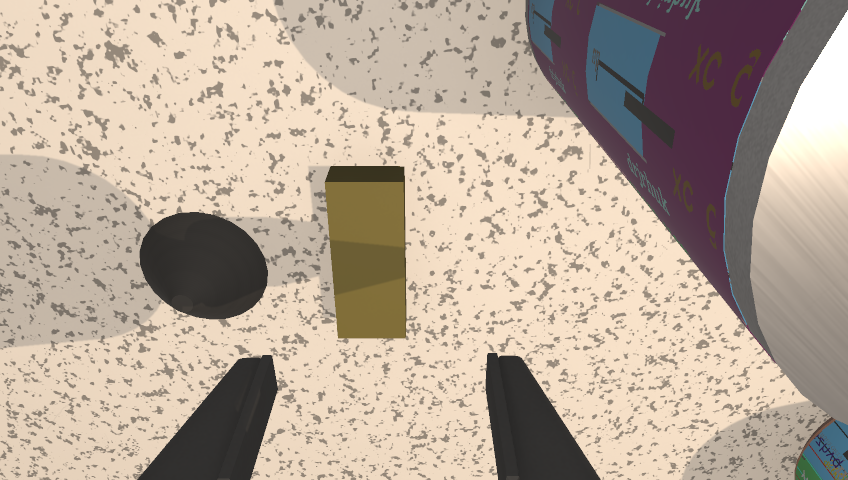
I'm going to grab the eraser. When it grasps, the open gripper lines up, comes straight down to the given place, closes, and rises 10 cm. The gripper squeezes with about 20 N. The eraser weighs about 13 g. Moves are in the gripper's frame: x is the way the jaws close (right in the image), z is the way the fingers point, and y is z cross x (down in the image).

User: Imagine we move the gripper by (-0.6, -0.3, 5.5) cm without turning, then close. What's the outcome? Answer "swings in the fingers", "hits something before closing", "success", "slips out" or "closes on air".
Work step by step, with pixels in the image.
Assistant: Open fingertips: (293, 243) and (449, 242)
Their height above the table: 0.8 cm
Way in: clear.
The fingers overlap it by 0.5 cm from their tips.
Width at the pads: 2.2 cm
Once gripped, the pads press on it head-on.
Weight: about 13 g
Center of mass: (369, 256), 0.6 cm horizontally from the middle of where it's gripped
The pads can hold that.
Answer: success

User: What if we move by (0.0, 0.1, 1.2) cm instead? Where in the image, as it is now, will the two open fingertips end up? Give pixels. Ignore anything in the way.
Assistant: (286, 340) and (480, 338)

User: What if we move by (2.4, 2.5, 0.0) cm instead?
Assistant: (382, 447) and (574, 445)
